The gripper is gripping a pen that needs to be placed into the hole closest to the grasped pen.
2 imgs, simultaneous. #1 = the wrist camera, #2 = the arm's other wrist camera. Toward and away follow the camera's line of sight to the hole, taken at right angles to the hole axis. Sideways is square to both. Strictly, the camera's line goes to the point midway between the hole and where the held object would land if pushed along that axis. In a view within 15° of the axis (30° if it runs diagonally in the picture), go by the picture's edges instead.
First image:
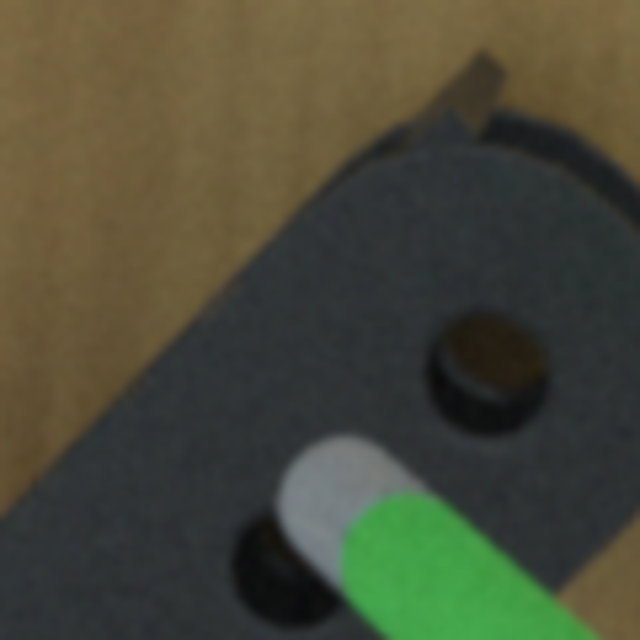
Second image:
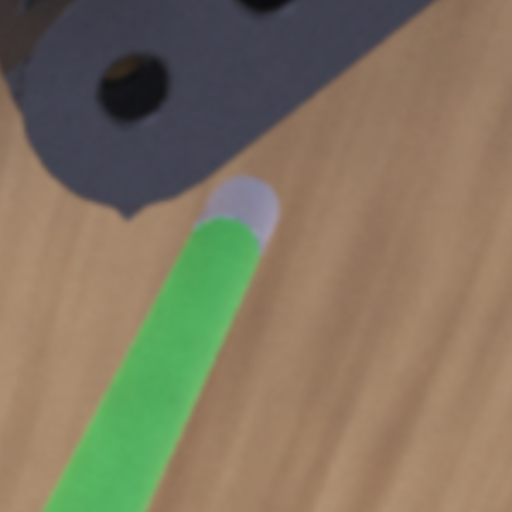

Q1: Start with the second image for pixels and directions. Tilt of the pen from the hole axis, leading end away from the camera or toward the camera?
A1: away
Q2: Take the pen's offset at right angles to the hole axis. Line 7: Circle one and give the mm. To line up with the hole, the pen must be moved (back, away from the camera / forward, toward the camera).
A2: Forward, toward the camera, 4.5 mm
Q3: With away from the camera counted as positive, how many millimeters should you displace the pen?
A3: -4.5 mm
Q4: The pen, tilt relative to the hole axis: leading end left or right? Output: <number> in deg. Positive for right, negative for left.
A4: 18
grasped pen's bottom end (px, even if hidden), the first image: (338, 497)
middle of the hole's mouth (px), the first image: (485, 380)
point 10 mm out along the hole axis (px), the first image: (473, 413)
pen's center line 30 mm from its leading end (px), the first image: (481, 631)
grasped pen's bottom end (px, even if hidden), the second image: (244, 207)
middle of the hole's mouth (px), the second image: (136, 90)
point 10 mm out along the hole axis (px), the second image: (150, 118)
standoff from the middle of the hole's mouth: 36.2 mm
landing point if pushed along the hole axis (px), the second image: (183, 97)
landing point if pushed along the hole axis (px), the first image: (396, 367)
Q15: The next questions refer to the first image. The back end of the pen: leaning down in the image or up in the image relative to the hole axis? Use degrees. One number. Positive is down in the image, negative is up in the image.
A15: 1
